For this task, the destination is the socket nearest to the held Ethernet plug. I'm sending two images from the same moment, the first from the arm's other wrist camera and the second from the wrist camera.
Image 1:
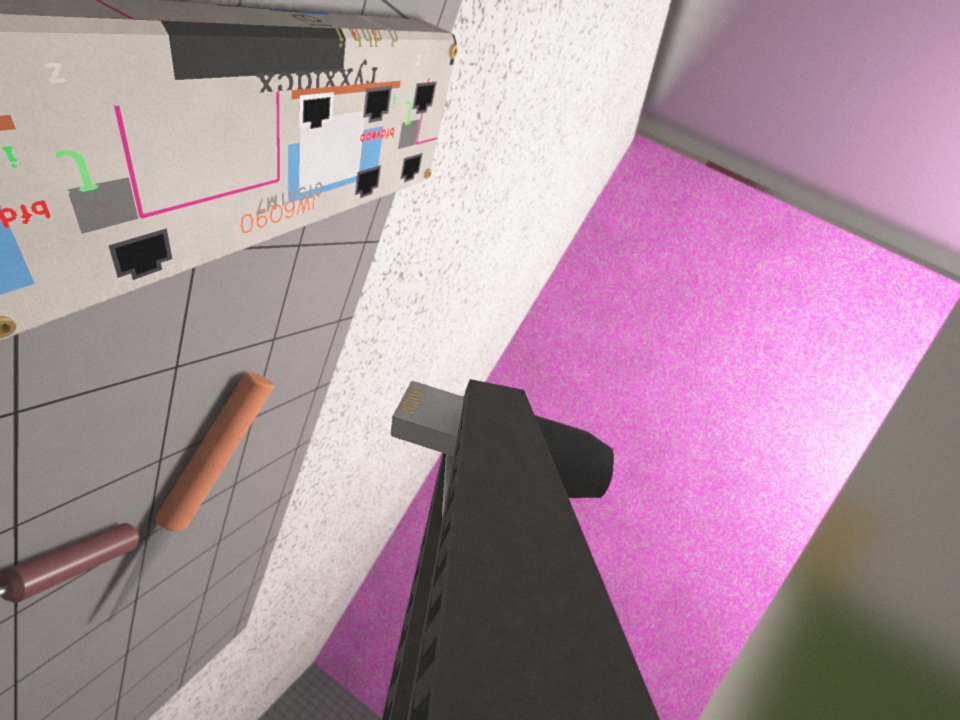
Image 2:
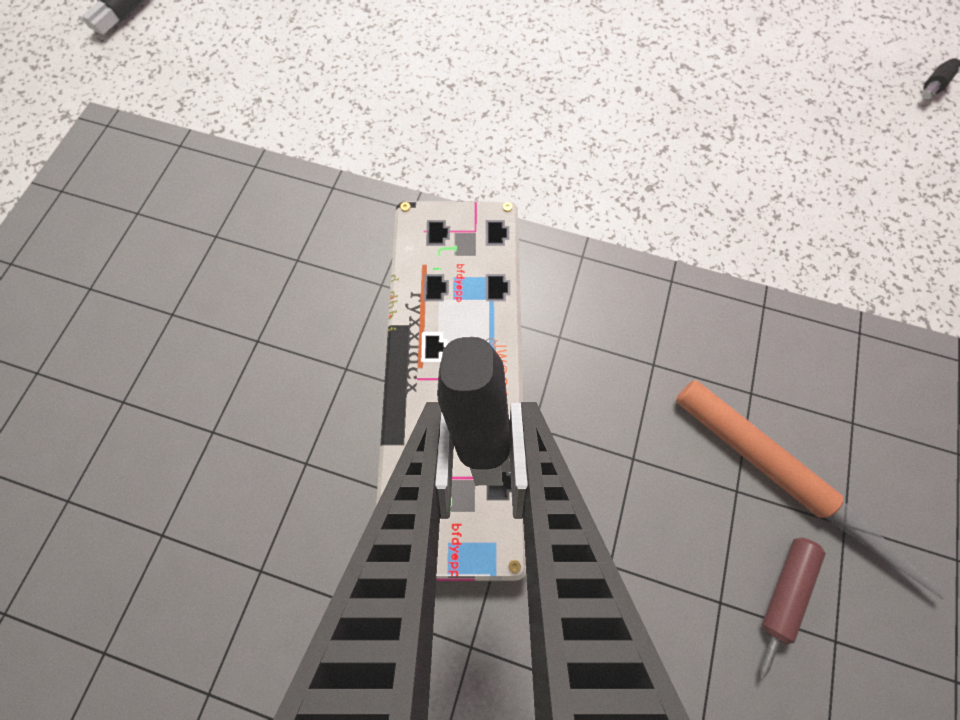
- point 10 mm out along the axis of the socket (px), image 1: (169, 270)
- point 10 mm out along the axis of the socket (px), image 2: (498, 480)
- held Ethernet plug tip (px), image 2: (488, 463)
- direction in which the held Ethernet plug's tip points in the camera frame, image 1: [-0.95, -0.30, 0.05]
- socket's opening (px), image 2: (497, 482)
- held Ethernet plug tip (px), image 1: (400, 407)
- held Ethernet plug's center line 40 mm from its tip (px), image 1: (575, 462)
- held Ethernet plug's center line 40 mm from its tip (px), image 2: (471, 383)
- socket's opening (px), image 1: (142, 252)
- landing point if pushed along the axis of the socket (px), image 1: (140, 235)
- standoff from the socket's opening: 82.5 mm

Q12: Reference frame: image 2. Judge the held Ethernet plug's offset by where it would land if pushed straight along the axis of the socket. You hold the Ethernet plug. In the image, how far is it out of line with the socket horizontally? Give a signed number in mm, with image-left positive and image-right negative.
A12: +5.0 mm
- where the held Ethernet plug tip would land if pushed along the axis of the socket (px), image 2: (485, 481)

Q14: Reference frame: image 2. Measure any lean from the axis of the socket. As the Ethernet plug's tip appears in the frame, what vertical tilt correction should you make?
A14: Tip tilted up

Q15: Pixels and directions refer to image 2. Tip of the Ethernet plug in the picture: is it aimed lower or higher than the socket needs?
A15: lower
